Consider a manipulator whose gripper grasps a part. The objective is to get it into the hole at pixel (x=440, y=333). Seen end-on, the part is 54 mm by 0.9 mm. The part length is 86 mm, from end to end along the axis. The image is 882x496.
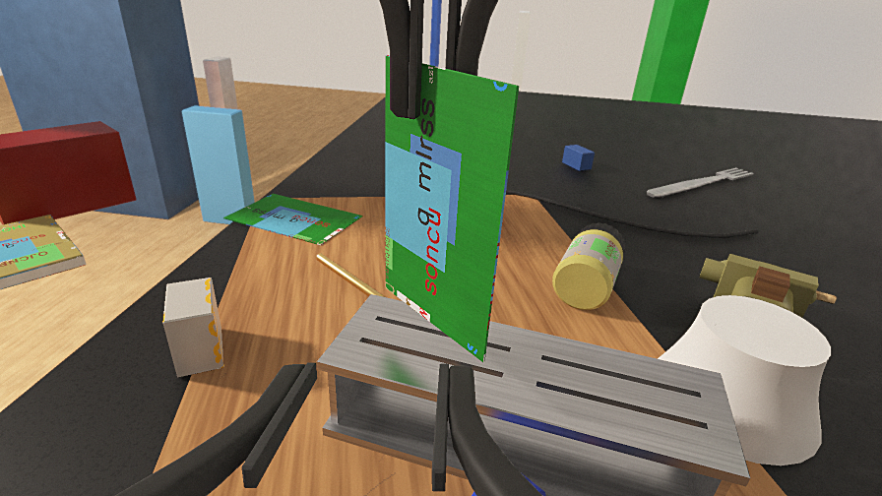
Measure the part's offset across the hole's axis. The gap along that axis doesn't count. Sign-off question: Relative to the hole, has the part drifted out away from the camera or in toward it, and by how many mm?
In toward the camera, 14.1 mm
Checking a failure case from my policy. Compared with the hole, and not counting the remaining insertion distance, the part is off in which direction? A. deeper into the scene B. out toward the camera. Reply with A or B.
B
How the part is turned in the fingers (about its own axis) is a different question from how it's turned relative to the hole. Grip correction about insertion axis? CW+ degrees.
-32°
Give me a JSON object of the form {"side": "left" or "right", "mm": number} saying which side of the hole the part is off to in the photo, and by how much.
{"side": "left", "mm": 4.3}
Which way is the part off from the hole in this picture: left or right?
left
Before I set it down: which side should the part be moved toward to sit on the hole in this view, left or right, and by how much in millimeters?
Right, 4.3 millimeters
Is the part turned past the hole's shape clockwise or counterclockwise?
clockwise
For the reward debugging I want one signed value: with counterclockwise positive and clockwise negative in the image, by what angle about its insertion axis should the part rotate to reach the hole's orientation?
32°
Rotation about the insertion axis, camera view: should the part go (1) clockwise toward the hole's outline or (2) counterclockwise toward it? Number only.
2
